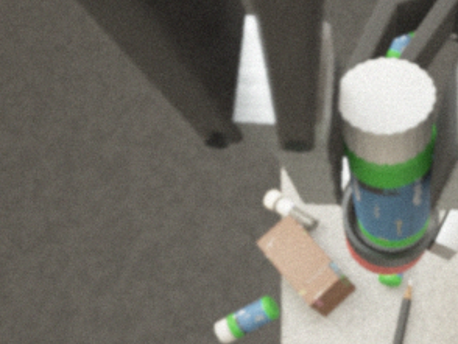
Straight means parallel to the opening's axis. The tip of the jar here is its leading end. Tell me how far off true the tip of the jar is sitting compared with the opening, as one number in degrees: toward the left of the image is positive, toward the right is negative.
-7°
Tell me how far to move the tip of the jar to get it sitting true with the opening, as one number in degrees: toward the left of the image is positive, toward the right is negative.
7°
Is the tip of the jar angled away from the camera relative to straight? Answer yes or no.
no
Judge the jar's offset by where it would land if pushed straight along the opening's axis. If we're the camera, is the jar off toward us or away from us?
toward us
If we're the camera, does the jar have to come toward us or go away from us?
away from us
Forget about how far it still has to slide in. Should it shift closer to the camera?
No
